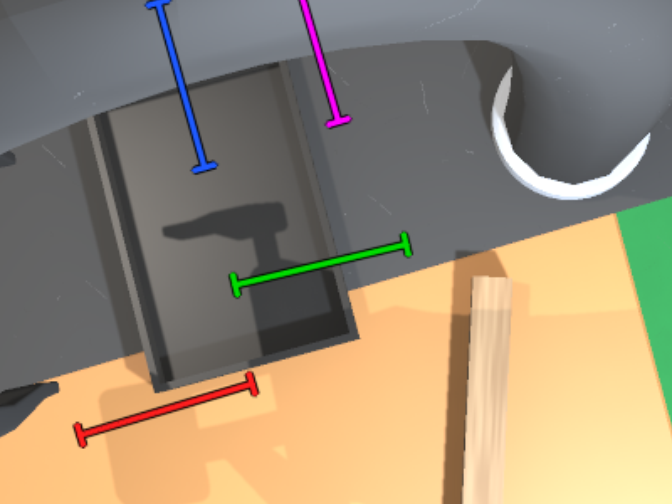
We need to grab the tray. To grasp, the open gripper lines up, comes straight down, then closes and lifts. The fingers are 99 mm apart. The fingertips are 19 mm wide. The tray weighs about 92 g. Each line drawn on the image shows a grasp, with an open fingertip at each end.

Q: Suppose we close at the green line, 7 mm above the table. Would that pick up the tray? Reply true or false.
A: true
